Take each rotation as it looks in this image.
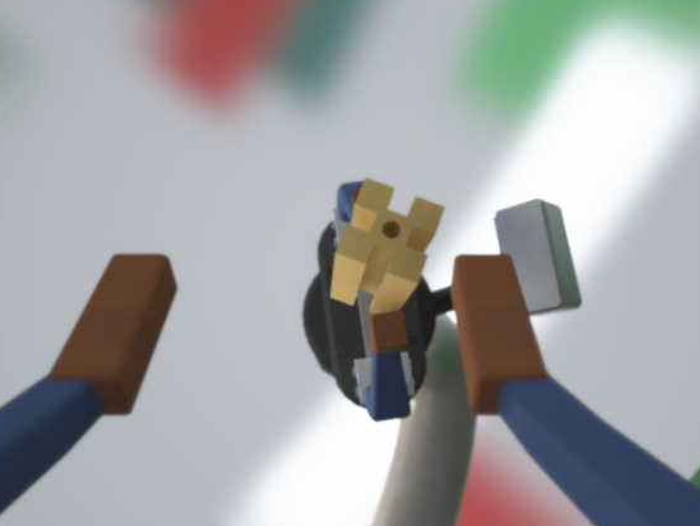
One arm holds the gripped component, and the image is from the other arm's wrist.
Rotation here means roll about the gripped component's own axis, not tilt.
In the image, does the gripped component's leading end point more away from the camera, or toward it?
Toward
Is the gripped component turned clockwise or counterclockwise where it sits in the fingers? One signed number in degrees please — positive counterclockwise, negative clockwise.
-29
